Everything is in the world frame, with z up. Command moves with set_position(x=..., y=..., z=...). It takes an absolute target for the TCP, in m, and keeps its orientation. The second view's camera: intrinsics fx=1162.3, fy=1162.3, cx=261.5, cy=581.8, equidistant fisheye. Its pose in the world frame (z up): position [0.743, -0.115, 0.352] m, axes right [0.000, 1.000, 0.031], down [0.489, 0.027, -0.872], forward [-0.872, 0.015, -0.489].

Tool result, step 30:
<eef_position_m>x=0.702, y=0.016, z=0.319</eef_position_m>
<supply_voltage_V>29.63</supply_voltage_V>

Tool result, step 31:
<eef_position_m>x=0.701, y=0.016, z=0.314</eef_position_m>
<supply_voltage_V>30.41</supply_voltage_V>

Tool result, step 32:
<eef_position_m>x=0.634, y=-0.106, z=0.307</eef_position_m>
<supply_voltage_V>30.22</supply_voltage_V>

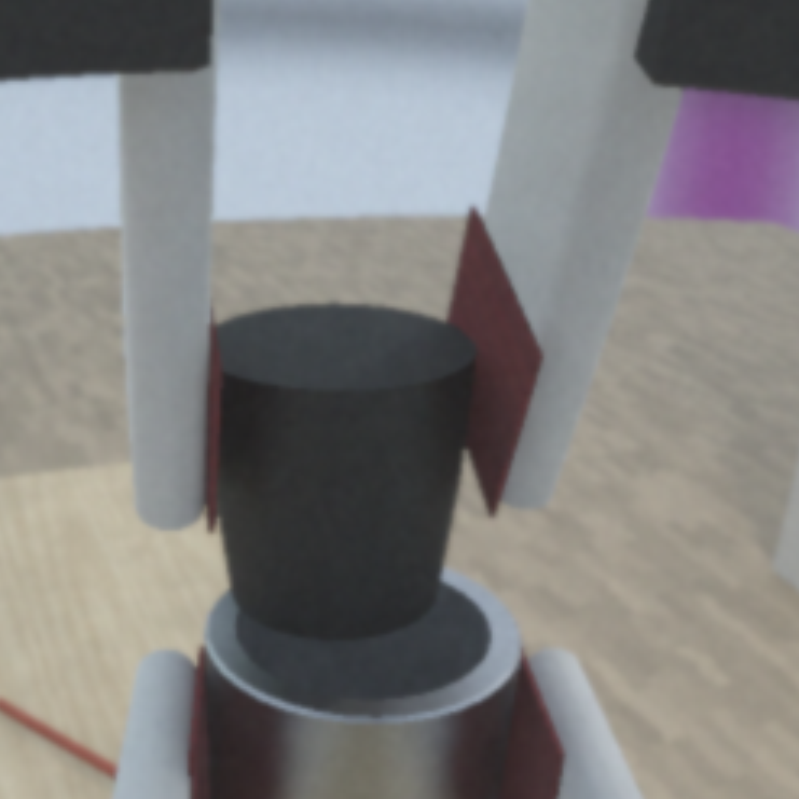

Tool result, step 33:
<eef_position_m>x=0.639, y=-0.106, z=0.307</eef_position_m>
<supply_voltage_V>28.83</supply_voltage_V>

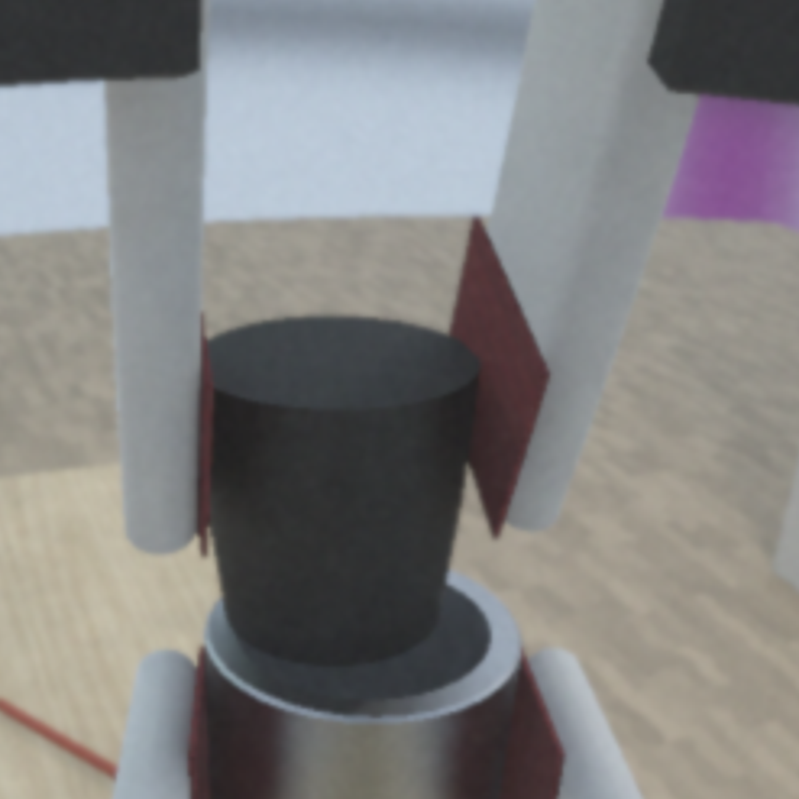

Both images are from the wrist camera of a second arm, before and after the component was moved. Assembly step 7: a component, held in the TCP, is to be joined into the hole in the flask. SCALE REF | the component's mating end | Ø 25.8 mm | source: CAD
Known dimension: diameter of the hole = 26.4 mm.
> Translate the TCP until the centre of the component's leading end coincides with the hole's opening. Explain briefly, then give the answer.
Now at x=0.639, y=-0.106, z=0.307
Move by x=0.003, y=0.003, z=0.000
x: 0.639 + 0.003 = 0.642
y: -0.106 + 0.003 = -0.103
z: 0.307 + 0.000 = 0.307
Final answer: set_position(x=0.642, y=-0.103, z=0.307)
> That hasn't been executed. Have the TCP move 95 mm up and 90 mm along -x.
set_position(x=0.549, y=-0.106, z=0.402)
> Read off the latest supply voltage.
28.83 V
